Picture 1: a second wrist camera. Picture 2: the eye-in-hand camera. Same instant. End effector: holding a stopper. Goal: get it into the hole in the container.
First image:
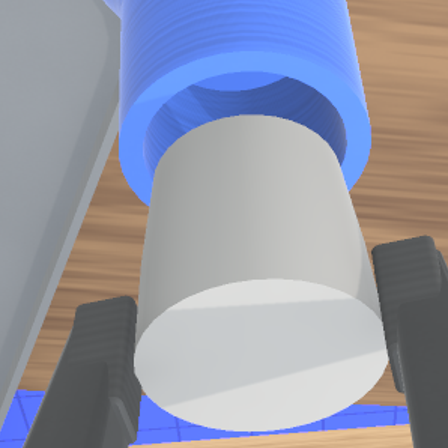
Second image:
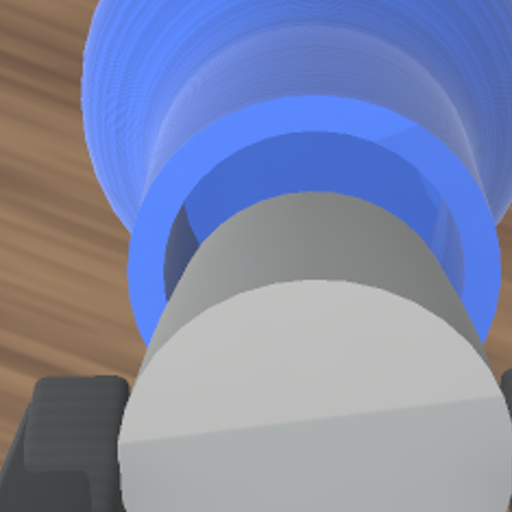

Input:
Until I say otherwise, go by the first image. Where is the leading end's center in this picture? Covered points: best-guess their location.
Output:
(247, 184)
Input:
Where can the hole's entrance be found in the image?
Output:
(245, 150)
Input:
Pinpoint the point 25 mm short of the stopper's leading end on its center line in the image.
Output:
(260, 339)
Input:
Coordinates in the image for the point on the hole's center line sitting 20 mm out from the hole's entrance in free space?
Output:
(255, 262)
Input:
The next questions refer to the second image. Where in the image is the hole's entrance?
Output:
(314, 276)
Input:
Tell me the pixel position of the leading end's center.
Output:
(313, 323)
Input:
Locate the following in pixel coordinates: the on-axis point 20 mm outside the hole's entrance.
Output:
(316, 361)
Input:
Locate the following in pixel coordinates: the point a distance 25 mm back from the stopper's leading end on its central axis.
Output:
(316, 447)
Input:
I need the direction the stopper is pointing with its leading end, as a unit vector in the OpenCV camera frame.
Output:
[-0.01, -0.35, 0.93]
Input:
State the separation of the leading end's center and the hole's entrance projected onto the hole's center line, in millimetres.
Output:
8.0 mm
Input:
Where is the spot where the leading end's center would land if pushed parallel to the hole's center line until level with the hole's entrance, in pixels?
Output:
(313, 291)
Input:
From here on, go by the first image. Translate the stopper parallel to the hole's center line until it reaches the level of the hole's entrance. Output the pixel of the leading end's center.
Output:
(243, 142)
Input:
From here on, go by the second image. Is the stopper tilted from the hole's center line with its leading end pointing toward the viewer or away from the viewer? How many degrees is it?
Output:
0°
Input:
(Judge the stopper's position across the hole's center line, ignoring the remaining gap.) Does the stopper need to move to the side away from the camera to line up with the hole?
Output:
No
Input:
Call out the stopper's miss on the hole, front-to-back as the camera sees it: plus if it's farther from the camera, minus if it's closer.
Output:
+1.5 mm
